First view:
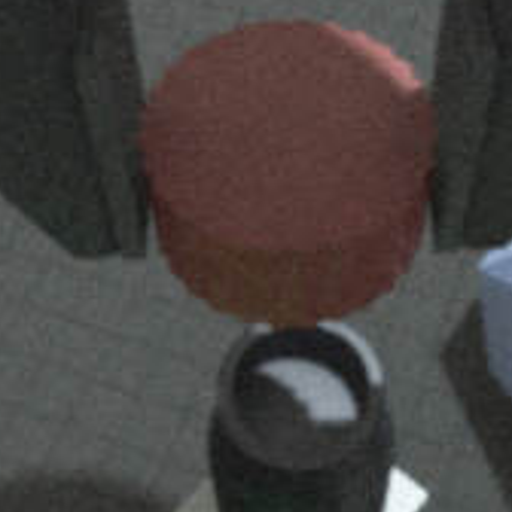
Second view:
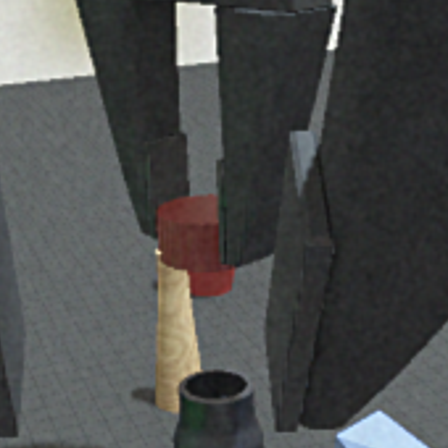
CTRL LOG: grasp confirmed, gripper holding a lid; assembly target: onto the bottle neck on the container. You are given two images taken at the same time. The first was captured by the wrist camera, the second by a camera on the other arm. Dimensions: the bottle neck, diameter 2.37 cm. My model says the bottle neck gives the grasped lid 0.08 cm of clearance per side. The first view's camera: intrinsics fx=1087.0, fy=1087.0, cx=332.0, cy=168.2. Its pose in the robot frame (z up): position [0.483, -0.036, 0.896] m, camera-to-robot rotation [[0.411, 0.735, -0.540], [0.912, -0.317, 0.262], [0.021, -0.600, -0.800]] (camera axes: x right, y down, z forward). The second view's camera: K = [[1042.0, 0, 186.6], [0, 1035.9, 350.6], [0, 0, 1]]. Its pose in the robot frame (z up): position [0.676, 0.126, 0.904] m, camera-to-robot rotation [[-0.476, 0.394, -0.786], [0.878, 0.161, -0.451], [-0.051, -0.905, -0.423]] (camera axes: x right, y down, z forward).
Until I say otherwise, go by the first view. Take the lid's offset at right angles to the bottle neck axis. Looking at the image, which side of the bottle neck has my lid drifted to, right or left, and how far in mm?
Left, 1 mm

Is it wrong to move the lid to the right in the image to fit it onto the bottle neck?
No

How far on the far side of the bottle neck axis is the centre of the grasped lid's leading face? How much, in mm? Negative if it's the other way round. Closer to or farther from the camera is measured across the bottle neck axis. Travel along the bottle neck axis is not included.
0
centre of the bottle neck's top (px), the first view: (301, 385)
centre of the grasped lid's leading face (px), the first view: (290, 209)
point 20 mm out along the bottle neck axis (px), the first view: (300, 314)
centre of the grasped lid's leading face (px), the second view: (208, 255)
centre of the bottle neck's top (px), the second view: (216, 384)
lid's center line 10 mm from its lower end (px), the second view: (207, 222)
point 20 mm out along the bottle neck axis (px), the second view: (213, 326)
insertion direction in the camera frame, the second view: [0.05, 0.90, 0.42]
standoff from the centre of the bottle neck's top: 43 mm
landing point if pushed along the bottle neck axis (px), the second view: (214, 383)
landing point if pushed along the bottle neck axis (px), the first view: (293, 383)
